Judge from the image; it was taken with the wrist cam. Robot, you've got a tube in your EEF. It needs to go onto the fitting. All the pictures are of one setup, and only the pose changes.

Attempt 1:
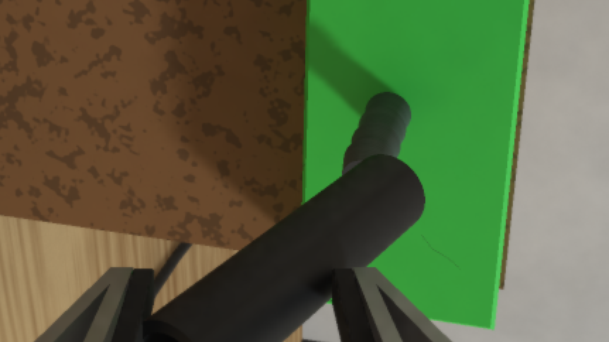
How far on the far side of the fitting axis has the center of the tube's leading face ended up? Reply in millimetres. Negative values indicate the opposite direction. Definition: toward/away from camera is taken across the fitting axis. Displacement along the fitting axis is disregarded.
-3.9

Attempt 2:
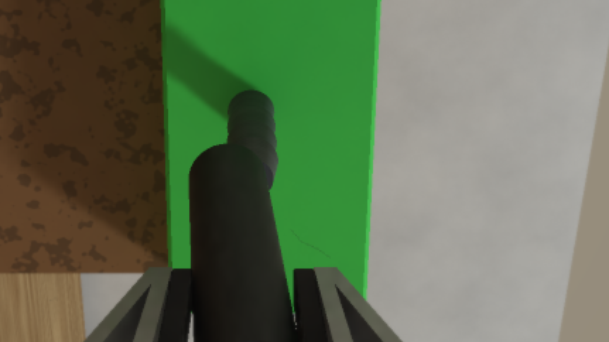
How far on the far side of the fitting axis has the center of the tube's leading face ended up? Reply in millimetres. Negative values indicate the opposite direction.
-0.7

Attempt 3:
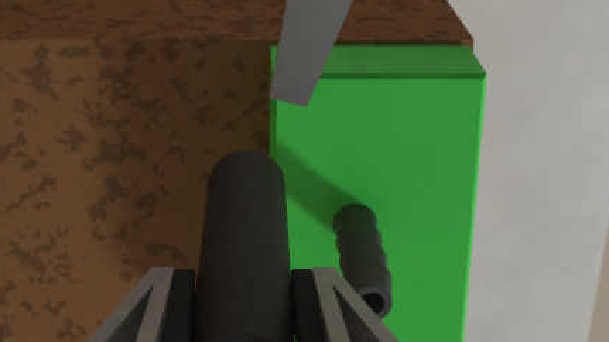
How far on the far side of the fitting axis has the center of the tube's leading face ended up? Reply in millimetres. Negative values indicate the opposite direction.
-23.0

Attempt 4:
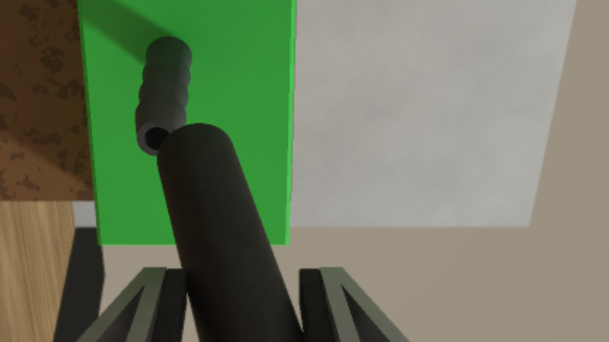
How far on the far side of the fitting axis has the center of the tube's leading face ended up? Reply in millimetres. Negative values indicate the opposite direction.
-1.0

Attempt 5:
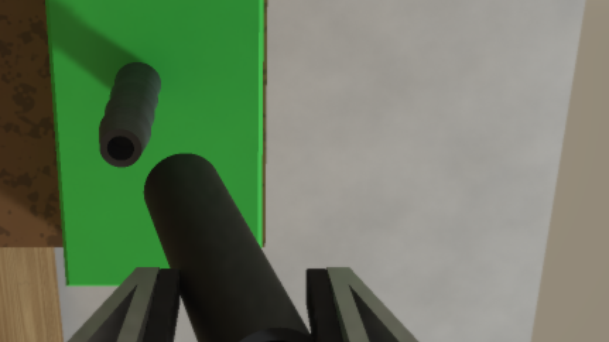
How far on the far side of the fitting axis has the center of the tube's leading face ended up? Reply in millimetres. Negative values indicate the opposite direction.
2.7

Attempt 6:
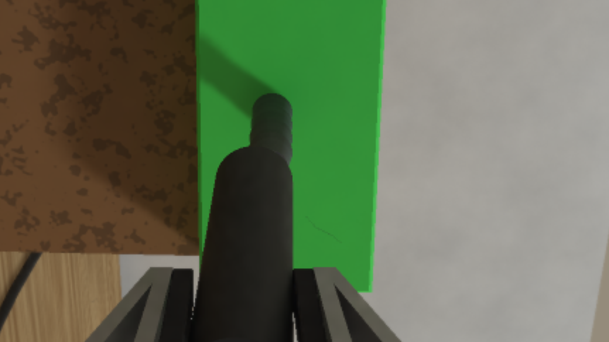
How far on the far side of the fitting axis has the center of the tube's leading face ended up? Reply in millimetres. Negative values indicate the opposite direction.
-9.3

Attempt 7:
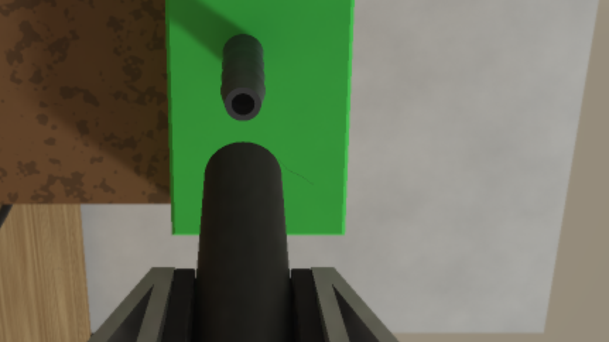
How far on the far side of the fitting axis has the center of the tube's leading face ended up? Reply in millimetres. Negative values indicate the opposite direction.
0.0

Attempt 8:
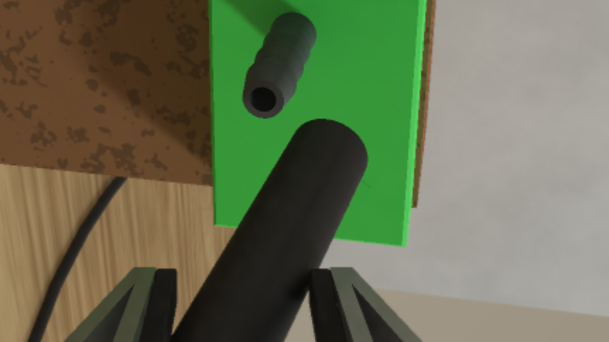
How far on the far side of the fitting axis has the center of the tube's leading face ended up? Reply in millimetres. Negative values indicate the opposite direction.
0.8
